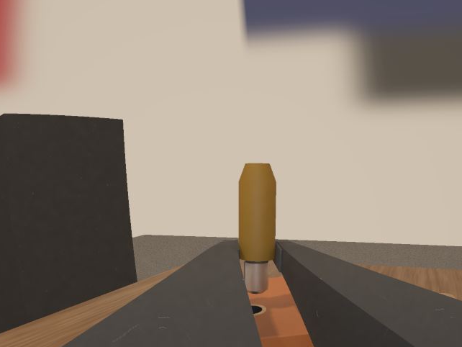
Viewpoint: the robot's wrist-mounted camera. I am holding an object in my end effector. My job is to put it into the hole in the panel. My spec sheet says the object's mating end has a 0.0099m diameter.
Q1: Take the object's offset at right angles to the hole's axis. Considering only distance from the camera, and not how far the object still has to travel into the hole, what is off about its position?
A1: It is too far from the camera
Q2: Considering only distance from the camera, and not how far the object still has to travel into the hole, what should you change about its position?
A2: Move it closer to the camera
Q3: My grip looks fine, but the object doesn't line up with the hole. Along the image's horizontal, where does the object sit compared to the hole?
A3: To the right of it.
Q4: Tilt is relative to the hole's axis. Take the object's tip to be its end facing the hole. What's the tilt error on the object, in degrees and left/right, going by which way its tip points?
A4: 4° left
